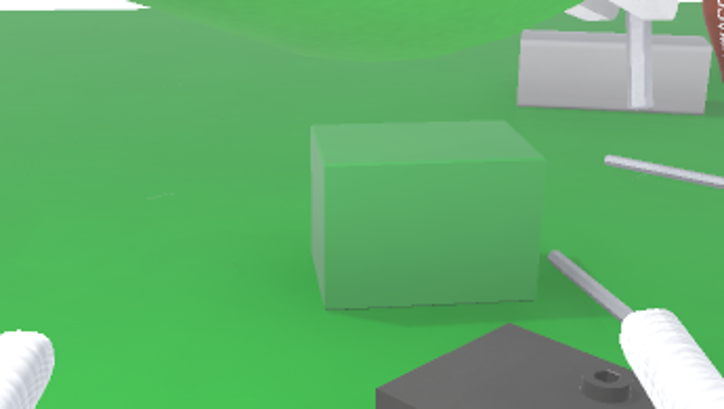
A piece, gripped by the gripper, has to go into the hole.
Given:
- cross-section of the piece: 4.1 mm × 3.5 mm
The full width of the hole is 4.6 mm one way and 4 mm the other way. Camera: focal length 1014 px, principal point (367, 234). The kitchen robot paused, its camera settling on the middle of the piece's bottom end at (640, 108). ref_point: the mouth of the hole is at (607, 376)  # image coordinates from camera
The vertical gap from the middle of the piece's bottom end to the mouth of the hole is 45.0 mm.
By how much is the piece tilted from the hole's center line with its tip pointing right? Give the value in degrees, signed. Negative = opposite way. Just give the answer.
7

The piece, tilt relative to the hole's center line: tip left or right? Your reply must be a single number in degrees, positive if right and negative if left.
7

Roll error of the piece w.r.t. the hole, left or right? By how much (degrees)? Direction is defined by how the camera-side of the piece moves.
Can't tell exactly from this view: somewhere between 13 degrees left and 25 degrees right. A closer look or another angle would help.

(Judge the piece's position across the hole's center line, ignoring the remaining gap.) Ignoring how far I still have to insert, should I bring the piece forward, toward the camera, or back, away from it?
I should bring it forward.

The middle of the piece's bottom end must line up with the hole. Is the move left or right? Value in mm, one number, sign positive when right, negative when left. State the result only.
-0.8

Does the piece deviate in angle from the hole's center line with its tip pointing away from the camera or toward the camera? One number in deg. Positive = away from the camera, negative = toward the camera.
-20

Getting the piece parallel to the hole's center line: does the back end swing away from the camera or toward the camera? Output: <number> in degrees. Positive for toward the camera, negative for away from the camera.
20
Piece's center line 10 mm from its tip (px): (639, 46)
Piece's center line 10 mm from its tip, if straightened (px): (647, 46)
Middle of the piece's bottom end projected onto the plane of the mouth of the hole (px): (613, 355)
